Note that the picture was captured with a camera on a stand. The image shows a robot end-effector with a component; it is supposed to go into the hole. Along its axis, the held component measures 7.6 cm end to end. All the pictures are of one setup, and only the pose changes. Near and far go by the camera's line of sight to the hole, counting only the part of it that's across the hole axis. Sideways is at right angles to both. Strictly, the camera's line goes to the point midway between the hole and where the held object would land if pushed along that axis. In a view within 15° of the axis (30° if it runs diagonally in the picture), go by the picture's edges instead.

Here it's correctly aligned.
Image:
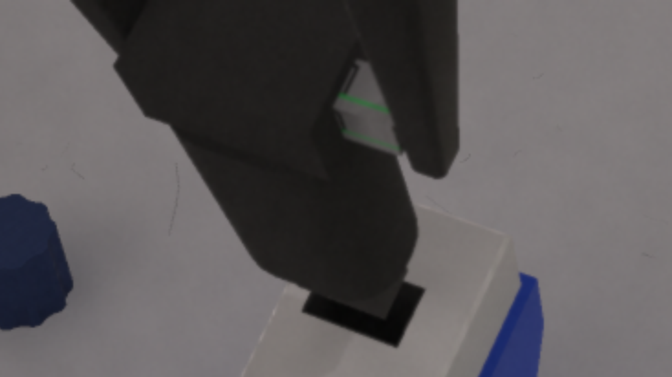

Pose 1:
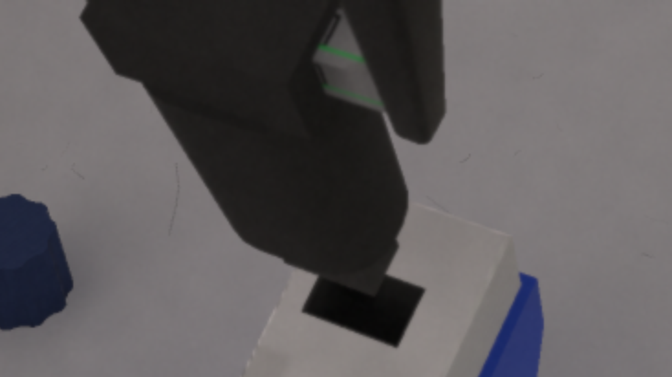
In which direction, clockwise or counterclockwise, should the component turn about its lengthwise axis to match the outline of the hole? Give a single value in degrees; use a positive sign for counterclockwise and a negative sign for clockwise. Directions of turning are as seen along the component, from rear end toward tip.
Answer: 0

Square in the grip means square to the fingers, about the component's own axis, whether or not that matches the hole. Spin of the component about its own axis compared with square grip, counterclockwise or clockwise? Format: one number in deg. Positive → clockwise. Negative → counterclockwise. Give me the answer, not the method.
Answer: -2

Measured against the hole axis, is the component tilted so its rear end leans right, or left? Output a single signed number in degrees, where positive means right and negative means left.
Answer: 0

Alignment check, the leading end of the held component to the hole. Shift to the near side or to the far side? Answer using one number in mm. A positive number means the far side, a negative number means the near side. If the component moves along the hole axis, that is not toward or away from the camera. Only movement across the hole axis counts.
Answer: 0

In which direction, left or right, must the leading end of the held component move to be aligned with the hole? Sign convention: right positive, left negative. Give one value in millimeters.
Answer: 0

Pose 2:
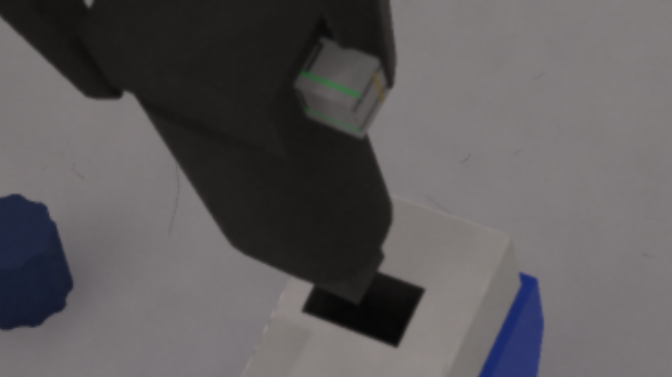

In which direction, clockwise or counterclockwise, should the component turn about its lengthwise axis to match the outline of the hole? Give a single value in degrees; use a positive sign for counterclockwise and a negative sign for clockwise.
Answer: 3

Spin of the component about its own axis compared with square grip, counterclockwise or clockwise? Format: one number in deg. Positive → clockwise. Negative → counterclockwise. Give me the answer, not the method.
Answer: 23

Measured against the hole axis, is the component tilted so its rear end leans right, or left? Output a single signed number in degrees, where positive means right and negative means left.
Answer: 0

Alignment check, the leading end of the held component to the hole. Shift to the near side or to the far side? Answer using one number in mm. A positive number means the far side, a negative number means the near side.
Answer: -3

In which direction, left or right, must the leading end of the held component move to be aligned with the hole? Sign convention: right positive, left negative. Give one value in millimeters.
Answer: 3

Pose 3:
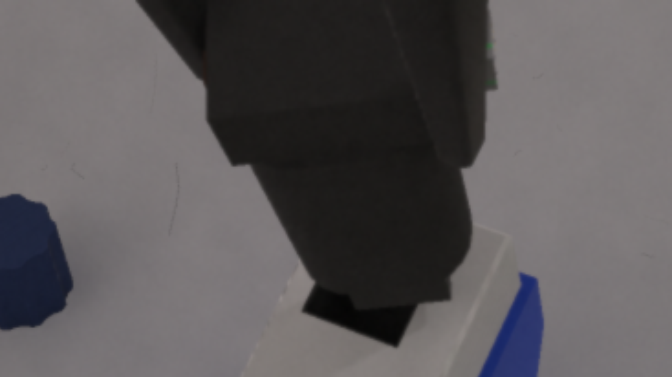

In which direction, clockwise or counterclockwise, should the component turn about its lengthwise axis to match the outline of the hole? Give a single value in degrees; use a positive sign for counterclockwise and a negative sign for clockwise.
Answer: -27

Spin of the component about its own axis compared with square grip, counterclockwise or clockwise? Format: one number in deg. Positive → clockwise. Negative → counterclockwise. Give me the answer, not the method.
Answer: -27

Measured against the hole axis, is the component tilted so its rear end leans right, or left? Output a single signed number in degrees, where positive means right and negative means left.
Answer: 0

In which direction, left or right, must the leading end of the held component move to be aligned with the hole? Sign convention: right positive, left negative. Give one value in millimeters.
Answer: -9

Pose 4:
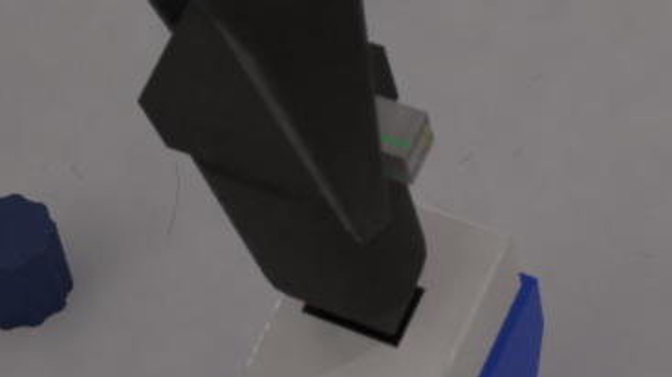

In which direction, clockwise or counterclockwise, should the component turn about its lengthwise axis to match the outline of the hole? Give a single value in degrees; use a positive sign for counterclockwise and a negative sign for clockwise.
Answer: 0

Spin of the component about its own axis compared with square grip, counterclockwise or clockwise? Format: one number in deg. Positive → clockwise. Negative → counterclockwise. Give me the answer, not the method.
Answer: -26

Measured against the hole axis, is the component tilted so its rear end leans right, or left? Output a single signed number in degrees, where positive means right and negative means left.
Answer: 0

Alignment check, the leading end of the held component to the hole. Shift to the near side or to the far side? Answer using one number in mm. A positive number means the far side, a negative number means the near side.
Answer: 0

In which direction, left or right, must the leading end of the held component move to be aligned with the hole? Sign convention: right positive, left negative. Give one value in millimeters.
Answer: 0

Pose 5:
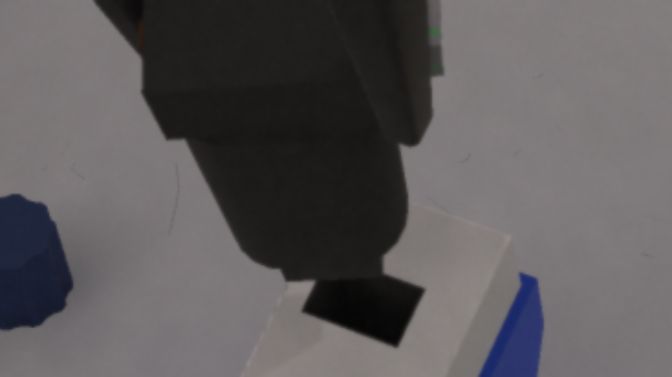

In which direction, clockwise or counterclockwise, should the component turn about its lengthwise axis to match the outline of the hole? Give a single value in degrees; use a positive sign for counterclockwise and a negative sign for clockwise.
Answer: -26

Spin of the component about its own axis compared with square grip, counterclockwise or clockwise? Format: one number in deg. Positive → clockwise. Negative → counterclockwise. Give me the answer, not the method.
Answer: -26

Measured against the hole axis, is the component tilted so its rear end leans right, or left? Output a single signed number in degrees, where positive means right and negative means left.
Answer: 3

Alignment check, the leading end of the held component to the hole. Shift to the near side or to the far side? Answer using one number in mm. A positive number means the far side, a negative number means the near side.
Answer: -5

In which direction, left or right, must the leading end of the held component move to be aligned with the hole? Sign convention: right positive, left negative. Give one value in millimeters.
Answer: 1

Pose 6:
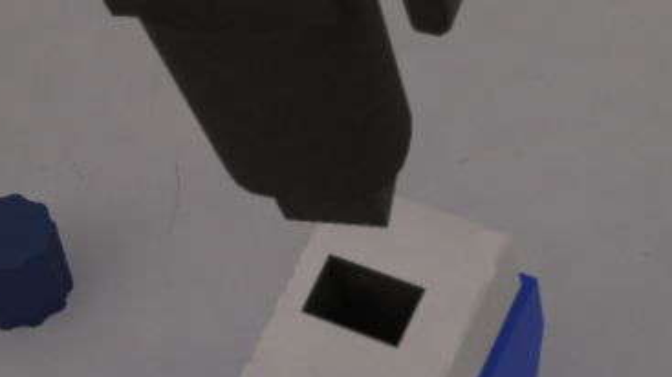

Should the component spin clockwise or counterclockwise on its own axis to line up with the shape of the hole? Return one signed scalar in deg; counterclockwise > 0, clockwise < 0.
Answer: -15

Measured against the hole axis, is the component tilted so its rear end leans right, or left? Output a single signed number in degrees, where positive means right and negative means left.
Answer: 0

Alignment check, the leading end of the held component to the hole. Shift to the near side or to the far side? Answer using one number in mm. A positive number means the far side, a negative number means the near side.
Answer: -4

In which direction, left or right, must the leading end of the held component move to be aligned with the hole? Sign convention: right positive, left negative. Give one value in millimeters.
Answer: -4

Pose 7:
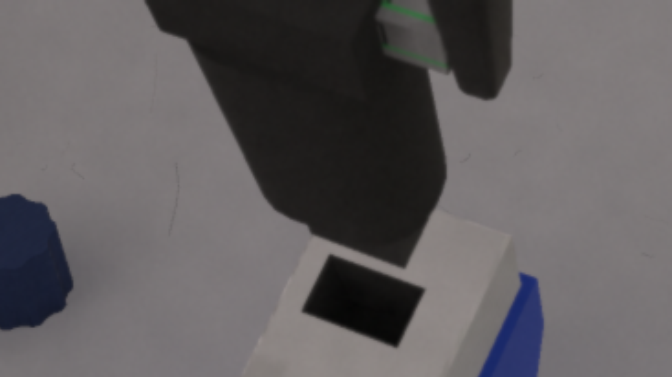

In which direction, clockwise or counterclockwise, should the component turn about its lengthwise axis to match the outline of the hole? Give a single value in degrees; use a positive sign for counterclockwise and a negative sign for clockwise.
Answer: 0

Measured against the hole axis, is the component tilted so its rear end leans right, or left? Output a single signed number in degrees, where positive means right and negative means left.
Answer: 1

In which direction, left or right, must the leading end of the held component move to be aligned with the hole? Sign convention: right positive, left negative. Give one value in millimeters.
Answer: -7
